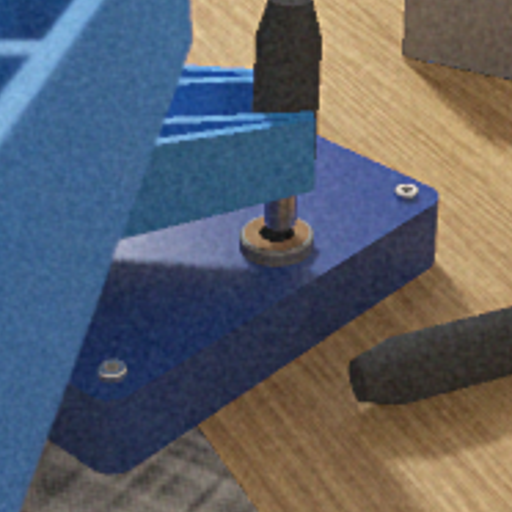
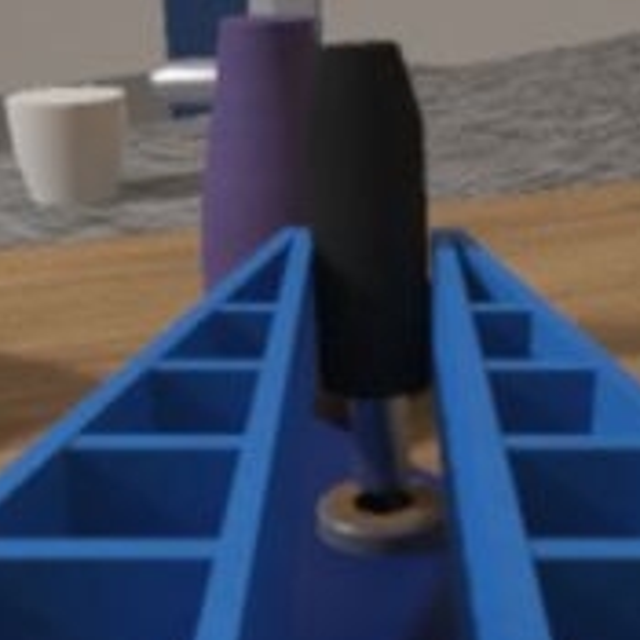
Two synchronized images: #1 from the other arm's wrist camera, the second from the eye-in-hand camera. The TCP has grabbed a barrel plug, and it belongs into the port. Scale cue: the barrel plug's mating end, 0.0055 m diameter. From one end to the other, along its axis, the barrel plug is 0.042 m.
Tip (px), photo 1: (280, 226)
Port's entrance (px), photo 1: (276, 232)
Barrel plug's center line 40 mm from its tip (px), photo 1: (290, 9)
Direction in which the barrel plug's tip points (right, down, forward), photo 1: [-0.08, 0.92, 0.38]
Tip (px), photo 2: (383, 487)
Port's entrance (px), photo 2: (383, 501)
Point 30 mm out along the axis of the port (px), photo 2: (375, 197)
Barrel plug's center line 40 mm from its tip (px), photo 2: (359, 68)
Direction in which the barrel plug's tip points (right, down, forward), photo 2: [0.05, 0.96, 0.29]
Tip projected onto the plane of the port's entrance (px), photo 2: (383, 499)
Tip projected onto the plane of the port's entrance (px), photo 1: (279, 232)
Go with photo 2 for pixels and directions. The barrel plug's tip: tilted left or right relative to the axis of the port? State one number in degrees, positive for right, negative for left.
2
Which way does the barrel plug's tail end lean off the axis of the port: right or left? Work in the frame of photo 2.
Left
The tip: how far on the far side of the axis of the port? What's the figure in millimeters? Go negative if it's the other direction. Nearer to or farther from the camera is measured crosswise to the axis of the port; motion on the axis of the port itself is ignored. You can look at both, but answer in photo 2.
0.5
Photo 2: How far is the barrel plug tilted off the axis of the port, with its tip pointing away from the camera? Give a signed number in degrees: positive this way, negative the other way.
-2
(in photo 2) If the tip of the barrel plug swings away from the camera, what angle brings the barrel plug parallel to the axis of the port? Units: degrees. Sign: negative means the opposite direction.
2
